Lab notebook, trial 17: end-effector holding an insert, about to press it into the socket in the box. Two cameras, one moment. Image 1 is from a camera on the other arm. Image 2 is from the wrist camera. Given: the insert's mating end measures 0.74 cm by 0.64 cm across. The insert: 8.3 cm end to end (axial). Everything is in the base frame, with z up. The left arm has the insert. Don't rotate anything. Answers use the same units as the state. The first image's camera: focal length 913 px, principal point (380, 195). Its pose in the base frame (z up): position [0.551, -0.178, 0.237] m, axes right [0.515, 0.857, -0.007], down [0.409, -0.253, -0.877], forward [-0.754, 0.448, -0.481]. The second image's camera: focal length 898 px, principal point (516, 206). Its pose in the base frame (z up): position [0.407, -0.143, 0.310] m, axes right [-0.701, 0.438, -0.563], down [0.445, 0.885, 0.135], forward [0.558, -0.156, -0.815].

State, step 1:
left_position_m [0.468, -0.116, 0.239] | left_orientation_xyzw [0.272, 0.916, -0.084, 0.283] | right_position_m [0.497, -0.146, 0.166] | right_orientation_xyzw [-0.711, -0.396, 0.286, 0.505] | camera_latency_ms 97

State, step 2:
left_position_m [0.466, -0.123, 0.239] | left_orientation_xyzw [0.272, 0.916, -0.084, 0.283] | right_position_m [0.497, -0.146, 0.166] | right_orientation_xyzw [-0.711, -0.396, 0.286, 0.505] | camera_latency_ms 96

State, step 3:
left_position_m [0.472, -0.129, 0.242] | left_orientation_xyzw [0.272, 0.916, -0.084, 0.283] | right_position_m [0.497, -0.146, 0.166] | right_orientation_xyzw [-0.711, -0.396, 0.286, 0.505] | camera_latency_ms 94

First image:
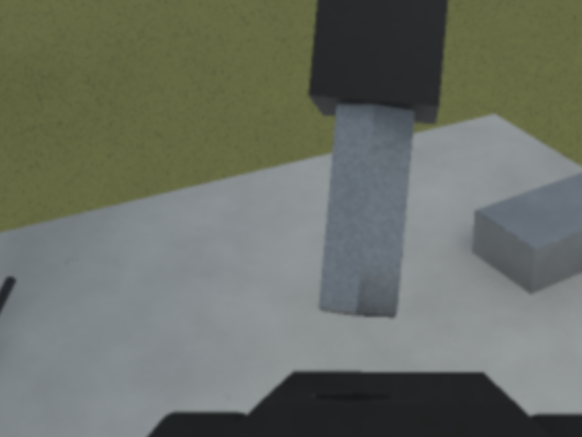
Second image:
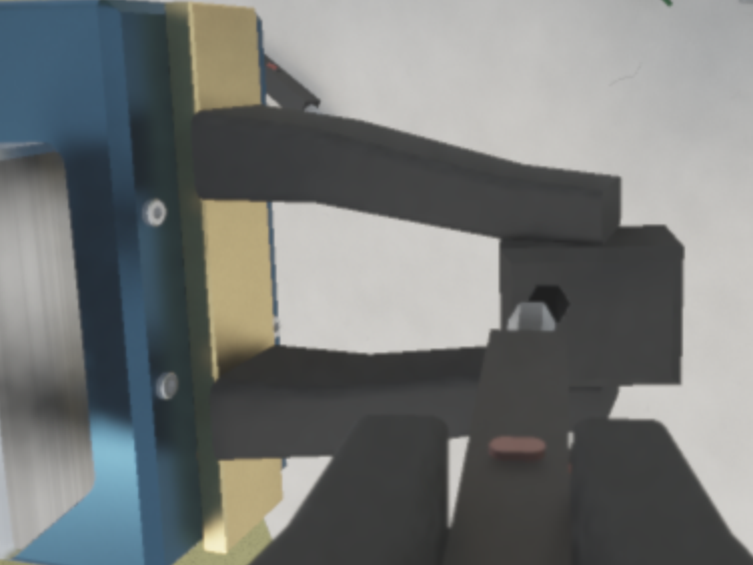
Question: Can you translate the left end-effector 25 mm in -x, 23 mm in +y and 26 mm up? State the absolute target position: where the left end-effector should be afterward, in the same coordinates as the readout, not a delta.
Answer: [0.447, -0.106, 0.268]
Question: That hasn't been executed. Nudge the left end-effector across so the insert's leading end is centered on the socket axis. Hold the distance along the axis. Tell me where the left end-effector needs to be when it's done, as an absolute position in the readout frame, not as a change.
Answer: [0.470, -0.128, 0.240]
